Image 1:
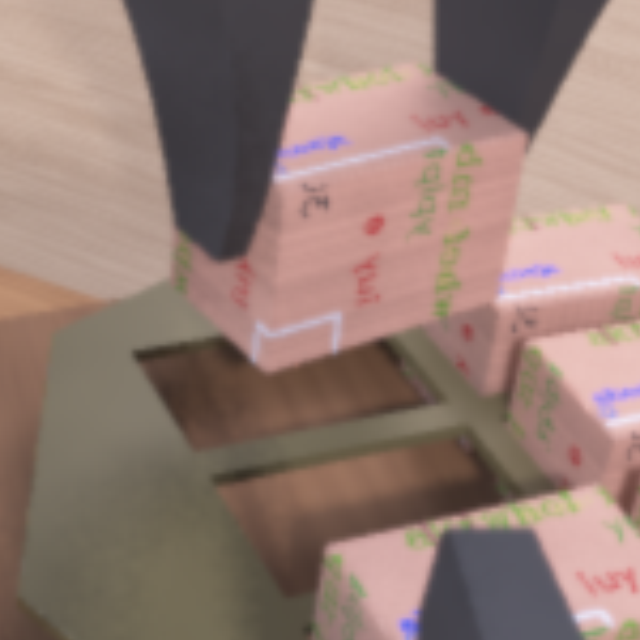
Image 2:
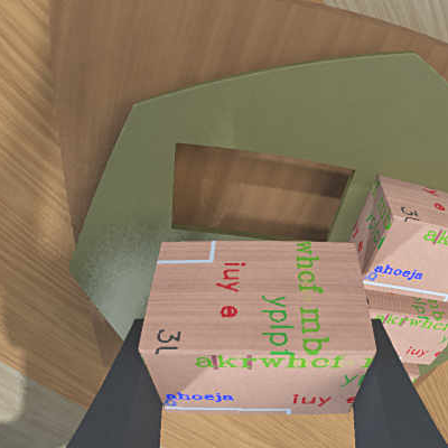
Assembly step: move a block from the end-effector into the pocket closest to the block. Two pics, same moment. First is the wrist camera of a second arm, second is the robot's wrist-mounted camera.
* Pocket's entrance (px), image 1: x=289, y=375
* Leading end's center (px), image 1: x=335, y=294
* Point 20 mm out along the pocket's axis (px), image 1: x=300, y=280
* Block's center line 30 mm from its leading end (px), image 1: x=354, y=134
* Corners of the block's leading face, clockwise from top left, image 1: x=176, y=288, x=394, y=227, x=491, y=302, x=267, y=373
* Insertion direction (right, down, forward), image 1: [-0.02, 0.72, 0.69]
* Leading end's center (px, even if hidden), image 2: x=258, y=279
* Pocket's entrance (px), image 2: x=258, y=198
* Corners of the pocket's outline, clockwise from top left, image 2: x=175, y=142, x=355, y=169, x=325, y=248, x=171, y=228
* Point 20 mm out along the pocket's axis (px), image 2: x=258, y=244
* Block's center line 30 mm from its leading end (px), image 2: x=257, y=378
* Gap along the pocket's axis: 2.3 cm
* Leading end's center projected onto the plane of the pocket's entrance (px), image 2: x=258, y=224
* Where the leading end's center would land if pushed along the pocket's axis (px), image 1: x=320, y=405
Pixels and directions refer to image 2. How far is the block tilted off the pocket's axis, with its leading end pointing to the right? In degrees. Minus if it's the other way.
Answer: 0.4
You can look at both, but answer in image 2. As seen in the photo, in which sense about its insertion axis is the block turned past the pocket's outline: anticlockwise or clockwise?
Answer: anticlockwise
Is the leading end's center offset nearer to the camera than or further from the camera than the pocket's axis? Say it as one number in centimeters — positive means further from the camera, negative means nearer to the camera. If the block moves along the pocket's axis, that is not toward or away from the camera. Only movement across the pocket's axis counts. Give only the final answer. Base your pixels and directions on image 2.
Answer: 1.0
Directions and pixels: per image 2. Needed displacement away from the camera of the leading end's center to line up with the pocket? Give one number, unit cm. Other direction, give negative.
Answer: -1.0
